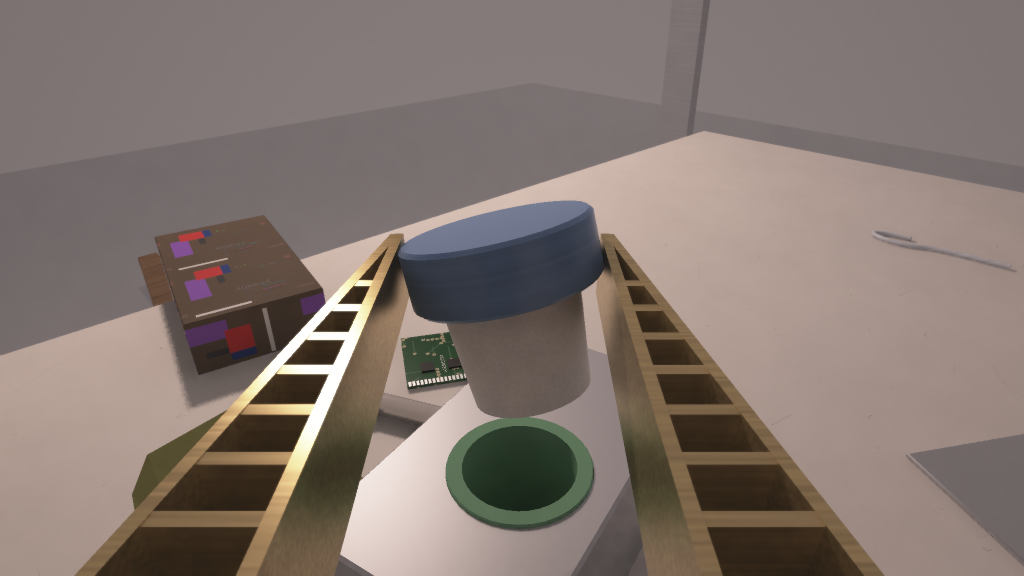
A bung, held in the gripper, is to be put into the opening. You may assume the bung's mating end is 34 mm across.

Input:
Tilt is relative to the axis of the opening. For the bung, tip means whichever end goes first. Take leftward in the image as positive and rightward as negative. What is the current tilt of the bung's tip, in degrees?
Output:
-12°

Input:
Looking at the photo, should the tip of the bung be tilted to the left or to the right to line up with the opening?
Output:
To the left.

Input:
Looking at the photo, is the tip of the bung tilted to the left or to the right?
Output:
To the right.

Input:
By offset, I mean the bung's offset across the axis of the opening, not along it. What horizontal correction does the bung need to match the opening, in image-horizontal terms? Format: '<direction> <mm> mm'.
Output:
left 3.6 mm

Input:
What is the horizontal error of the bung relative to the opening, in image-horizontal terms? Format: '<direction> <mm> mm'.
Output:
right 3.6 mm

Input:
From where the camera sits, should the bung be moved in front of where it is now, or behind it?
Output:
behind

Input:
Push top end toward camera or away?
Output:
toward

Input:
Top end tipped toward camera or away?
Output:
away
